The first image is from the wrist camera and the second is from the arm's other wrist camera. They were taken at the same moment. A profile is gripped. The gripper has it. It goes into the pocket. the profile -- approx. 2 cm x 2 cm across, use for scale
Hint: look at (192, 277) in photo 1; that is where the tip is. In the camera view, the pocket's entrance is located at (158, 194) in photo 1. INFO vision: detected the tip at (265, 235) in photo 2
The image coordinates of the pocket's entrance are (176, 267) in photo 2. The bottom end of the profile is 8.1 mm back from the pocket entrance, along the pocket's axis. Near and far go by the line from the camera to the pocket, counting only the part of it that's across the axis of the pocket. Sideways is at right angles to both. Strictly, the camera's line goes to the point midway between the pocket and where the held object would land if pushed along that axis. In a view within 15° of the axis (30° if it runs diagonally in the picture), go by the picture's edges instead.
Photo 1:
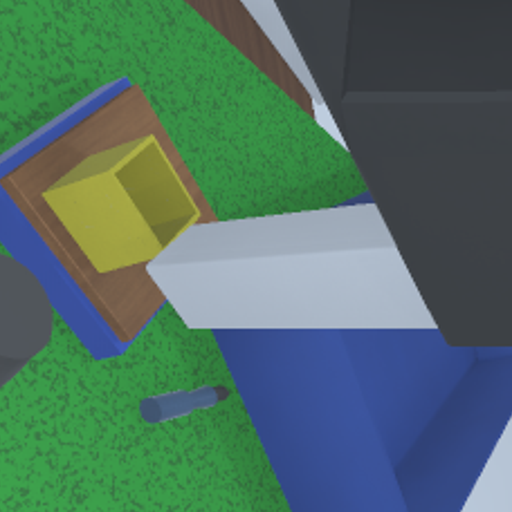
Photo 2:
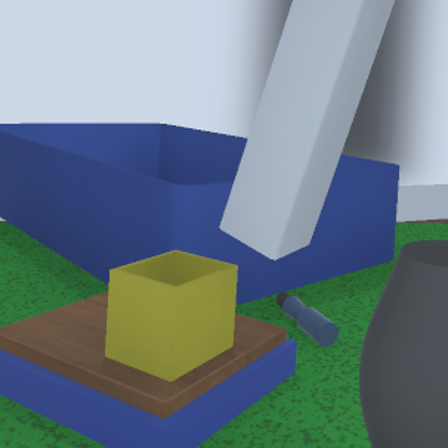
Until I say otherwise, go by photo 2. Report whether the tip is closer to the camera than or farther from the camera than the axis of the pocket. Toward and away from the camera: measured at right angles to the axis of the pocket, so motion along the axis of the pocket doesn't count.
farther

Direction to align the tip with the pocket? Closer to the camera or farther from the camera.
closer

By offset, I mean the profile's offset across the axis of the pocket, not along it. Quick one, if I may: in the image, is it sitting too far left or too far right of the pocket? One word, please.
right

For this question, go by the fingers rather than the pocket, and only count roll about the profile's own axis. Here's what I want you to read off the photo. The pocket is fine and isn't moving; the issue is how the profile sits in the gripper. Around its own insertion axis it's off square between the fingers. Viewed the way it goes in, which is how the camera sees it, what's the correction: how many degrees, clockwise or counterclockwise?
23.7 degrees counterclockwise

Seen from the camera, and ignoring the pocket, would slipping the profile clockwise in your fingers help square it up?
No

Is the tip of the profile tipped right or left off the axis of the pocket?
left

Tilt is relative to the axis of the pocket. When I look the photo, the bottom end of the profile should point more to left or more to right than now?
right

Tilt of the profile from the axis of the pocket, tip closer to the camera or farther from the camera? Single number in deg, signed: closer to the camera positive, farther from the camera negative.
-11.0

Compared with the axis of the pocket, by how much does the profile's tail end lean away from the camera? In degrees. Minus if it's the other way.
-11.0
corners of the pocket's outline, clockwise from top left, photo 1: (114, 173), (153, 140), (196, 212), (163, 248)
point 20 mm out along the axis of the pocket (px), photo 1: (218, 175)
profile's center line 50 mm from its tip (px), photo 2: (320, 72)
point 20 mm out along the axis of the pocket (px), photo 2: (180, 194)
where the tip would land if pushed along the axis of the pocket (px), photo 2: (263, 263)
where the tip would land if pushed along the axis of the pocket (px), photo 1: (168, 283)

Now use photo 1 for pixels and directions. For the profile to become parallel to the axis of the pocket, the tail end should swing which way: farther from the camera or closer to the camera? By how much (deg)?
farther, 16.4 degrees

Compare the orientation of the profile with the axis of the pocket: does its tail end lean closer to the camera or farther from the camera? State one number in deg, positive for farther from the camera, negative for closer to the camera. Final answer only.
-16.4
